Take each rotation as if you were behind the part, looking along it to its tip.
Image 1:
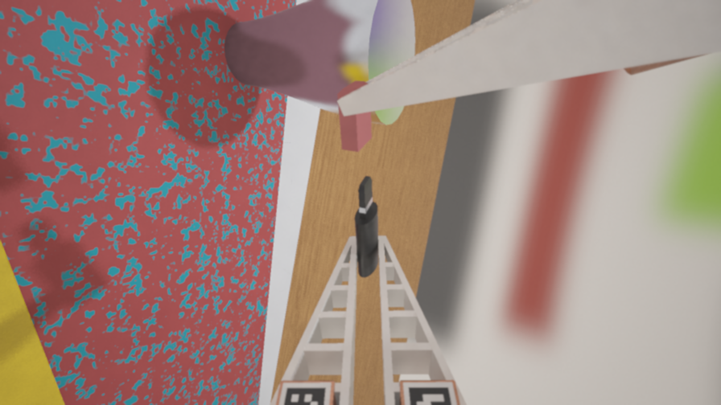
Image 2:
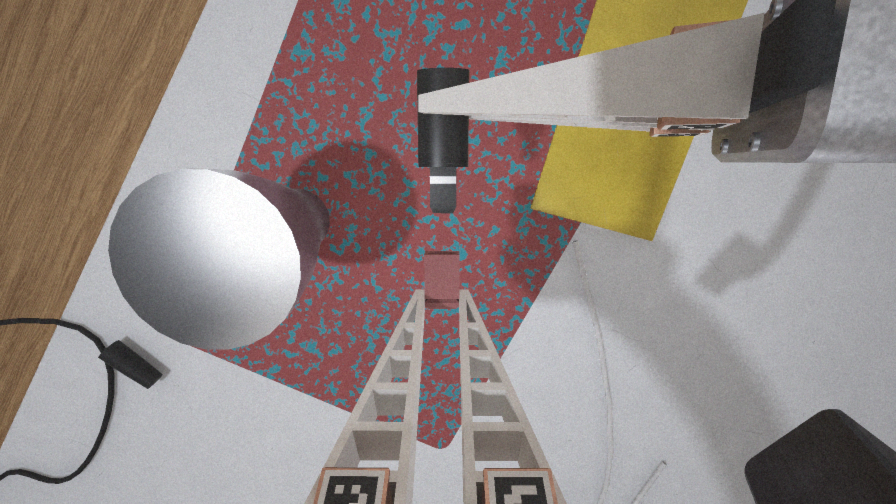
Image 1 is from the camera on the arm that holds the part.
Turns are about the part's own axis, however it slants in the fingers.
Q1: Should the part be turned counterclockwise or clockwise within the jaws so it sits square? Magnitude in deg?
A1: Clockwise, 19 degrees

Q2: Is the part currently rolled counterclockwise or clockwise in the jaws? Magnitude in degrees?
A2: Counterclockwise, 19 degrees
